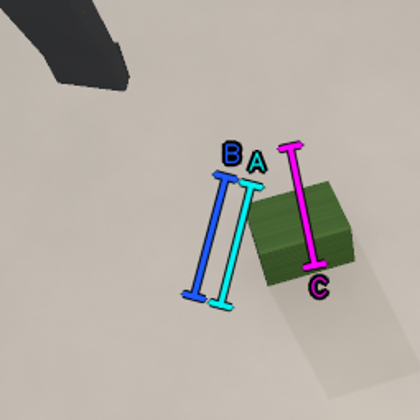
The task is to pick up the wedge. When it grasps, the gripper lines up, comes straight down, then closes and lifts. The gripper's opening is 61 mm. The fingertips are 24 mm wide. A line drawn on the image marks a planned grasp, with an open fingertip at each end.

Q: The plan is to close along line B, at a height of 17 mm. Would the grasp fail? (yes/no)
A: yes
